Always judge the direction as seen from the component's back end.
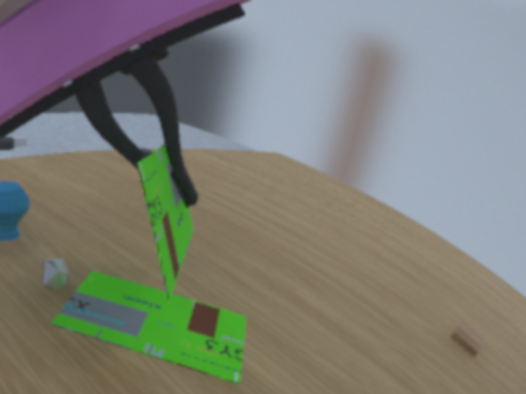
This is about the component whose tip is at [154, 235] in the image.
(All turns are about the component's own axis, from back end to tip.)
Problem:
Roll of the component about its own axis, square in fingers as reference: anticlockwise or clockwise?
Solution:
anticlockwise
